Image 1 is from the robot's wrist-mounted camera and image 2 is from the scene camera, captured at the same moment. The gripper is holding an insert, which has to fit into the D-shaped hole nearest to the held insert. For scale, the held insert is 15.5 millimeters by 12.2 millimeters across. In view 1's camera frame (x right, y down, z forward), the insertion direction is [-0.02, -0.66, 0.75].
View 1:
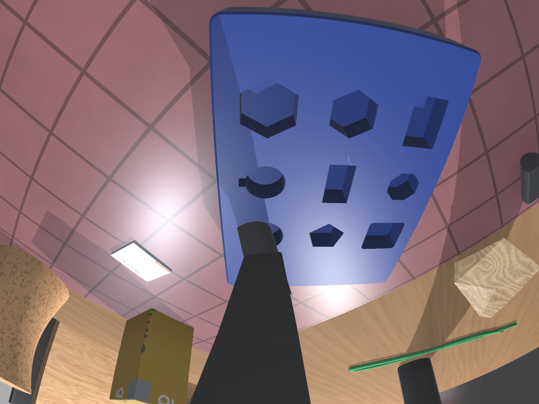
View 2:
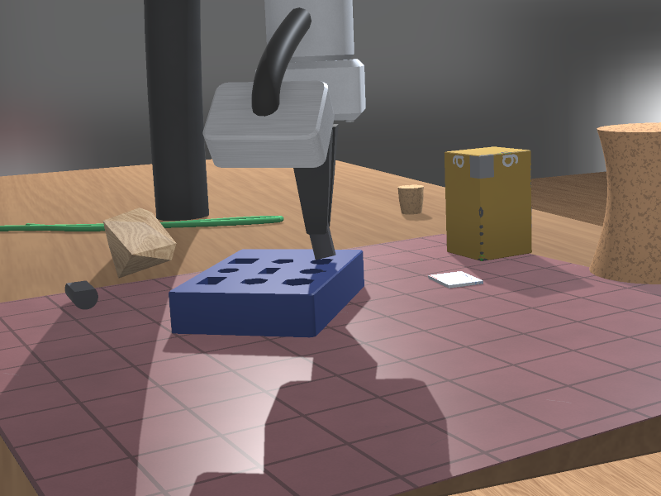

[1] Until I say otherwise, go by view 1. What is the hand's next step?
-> Tilt the insert's back end 13° left and 8° to the near side, pivoting on its tip. Roll it 10° clockwise, as seen from its back end. Shift the insert 4.5 mm right and 5.6 mm to the far side. Then push it straight in.
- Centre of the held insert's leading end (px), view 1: [251, 234]
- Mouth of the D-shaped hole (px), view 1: [262, 236]
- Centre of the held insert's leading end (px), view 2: [327, 257]
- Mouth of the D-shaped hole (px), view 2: [323, 261]
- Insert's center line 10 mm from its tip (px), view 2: [323, 241]
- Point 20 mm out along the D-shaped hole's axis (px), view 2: [321, 229]
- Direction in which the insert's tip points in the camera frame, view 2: [0.23, 0.97, 0.00]
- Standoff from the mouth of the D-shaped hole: 4.0 mm
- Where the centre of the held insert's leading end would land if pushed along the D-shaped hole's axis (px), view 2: [328, 263]
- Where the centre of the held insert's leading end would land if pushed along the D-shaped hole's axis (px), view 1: [251, 226]
